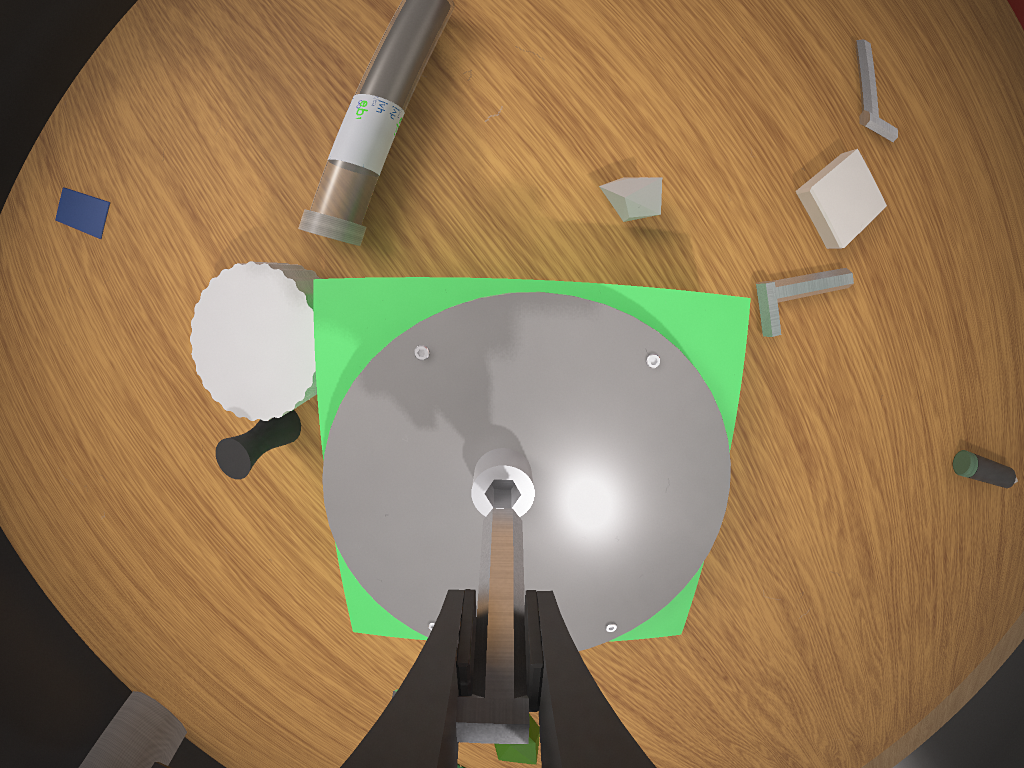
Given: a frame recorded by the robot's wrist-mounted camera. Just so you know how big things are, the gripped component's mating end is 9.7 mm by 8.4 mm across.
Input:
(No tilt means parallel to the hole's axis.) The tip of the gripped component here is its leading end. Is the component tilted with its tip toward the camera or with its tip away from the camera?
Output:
It's tilted 14° with its tip toward the camera.
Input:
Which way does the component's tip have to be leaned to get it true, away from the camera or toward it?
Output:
Away
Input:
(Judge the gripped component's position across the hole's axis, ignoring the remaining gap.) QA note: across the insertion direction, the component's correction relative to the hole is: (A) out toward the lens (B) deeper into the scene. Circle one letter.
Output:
A
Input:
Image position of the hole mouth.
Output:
(502, 494)
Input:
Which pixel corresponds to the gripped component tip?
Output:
(502, 518)
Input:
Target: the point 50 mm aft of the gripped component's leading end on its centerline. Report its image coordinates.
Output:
(499, 712)
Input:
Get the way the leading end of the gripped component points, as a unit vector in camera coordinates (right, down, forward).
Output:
[0.00, -0.47, 0.88]
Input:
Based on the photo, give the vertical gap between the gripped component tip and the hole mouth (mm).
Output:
11 mm
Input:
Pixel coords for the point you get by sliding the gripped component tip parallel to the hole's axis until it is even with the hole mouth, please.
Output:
(502, 497)
